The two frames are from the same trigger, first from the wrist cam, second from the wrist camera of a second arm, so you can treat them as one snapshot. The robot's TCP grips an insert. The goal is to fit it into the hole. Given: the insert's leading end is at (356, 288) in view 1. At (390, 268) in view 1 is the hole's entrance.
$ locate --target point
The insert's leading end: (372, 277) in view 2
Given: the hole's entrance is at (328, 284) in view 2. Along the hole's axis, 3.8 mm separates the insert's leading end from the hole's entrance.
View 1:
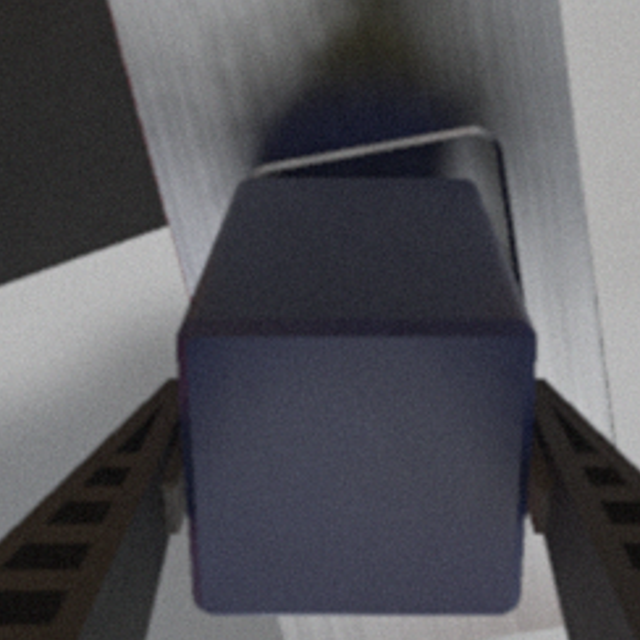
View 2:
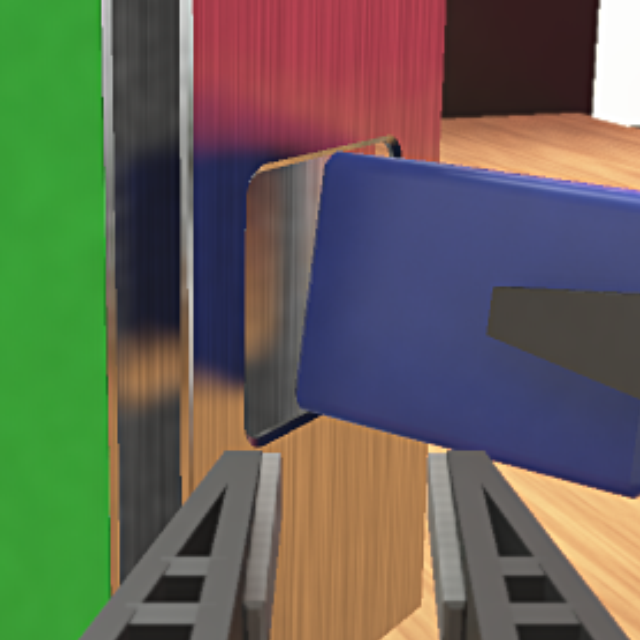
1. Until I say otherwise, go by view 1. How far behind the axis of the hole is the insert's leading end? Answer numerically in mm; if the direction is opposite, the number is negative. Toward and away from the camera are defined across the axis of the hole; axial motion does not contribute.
1.3
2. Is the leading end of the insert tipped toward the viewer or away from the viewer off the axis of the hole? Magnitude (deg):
0.1° away
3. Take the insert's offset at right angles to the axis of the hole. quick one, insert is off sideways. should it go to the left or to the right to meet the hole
to the right
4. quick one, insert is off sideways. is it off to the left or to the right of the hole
to the left
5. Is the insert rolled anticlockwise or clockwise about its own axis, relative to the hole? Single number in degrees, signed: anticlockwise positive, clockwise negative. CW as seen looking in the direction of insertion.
-11.1
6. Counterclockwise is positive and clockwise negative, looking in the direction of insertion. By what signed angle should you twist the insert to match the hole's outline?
+11.1°
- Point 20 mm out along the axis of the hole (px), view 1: (393, 330)
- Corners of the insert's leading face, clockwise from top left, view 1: (243, 184), (469, 184), (461, 384), (251, 384)
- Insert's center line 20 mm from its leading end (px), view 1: (356, 355)
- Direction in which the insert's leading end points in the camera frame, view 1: [0.00, -0.32, 0.95]
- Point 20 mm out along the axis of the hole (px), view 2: (462, 311)
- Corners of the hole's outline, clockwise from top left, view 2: (251, 175), (399, 139), (391, 372), (249, 446)
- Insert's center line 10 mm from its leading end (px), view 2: (438, 290)
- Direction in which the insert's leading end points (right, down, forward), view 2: [-0.83, -0.14, 0.53]
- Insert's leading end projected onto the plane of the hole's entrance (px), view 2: (348, 273)
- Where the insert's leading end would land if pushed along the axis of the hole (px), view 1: (357, 277)
